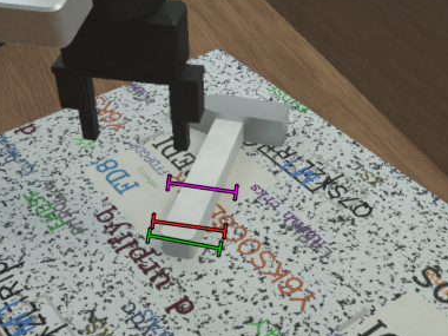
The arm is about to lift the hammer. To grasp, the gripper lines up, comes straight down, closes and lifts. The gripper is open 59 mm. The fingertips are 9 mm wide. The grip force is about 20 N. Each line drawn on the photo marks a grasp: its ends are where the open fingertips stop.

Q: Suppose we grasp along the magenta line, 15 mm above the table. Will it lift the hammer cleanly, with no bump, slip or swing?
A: No
